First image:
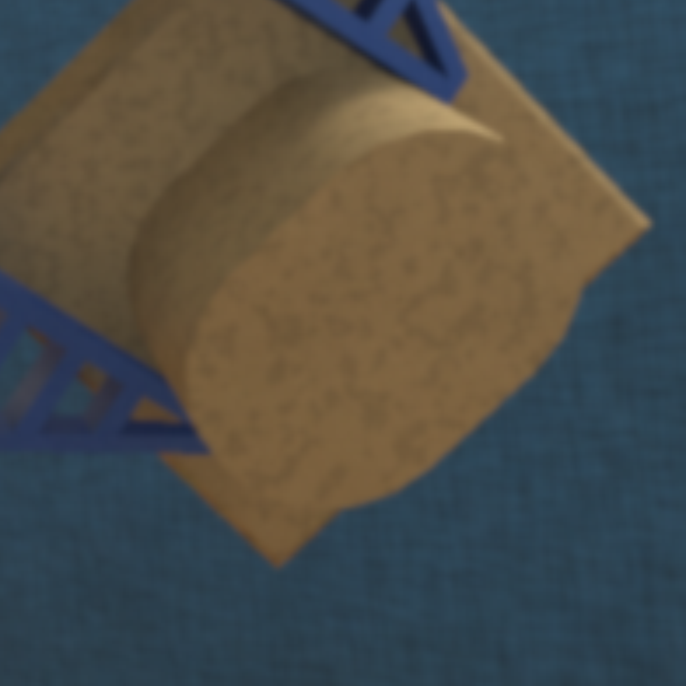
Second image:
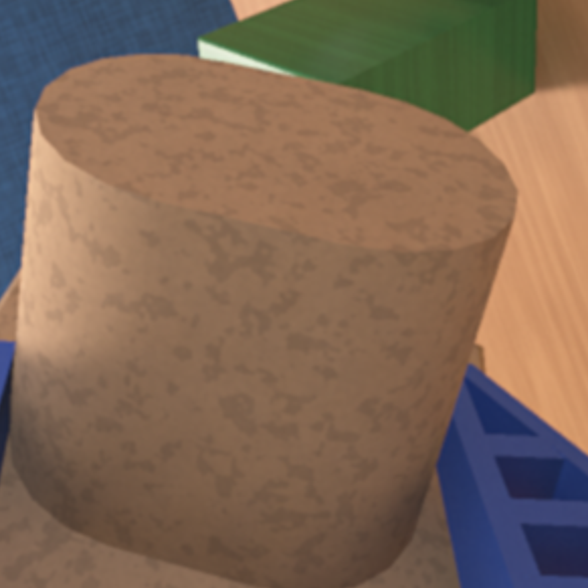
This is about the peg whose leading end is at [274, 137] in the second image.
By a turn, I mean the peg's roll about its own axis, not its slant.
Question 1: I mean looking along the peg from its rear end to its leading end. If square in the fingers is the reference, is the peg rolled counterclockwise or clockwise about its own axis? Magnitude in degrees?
counterclockwise, 11.4°
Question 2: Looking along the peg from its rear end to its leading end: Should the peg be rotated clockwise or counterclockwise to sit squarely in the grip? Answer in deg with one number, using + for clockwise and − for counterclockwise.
11.4
